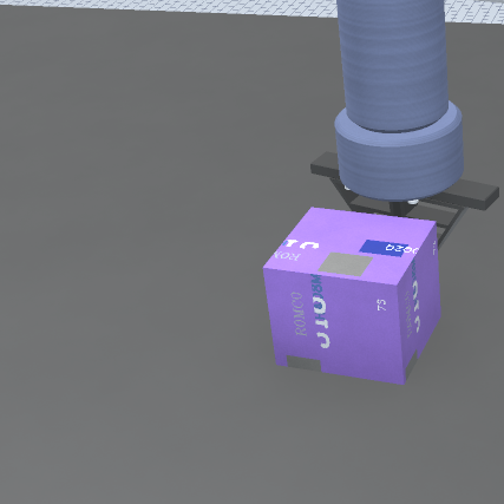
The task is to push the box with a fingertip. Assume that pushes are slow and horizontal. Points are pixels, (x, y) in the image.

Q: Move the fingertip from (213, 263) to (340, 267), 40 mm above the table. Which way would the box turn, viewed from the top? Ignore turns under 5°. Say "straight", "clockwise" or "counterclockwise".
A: straight
